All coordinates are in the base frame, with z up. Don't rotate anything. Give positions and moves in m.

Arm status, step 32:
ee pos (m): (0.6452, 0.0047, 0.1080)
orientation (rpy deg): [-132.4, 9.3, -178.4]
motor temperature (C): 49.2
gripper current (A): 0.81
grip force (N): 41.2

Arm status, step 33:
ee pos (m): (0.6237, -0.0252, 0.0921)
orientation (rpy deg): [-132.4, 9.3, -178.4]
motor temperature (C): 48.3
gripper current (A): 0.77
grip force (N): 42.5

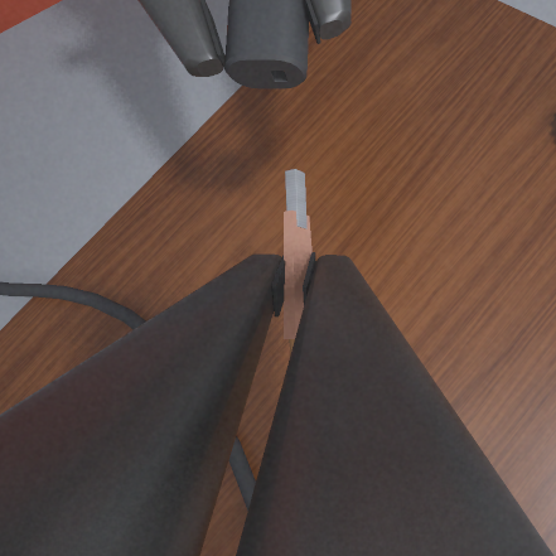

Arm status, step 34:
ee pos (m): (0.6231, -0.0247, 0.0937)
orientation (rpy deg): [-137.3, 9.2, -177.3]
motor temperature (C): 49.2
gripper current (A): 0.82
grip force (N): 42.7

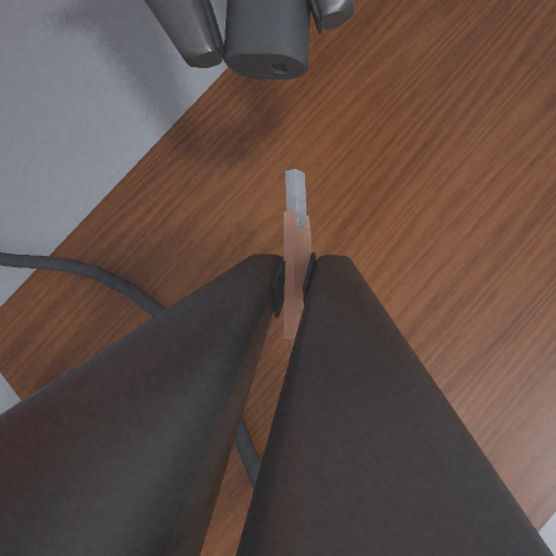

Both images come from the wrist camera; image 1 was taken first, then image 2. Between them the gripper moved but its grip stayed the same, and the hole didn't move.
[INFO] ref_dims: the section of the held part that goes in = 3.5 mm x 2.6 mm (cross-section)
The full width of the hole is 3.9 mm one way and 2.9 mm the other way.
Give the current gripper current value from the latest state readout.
0.82 A

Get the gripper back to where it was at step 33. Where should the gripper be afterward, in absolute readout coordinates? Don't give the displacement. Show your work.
Now at (0.6231, -0.0247, 0.0937)
Move by (0.0006, -0.0005, -0.0016)
x: 0.6231 + 0.0006 = 0.6237
y: -0.0247 - 0.0005 = -0.0252
z: 0.0937 - 0.0016 = 0.0921
So: (0.6237, -0.0252, 0.0921)

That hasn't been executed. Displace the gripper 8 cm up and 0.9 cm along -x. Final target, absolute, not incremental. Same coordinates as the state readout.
(0.6141, -0.0247, 0.1737)
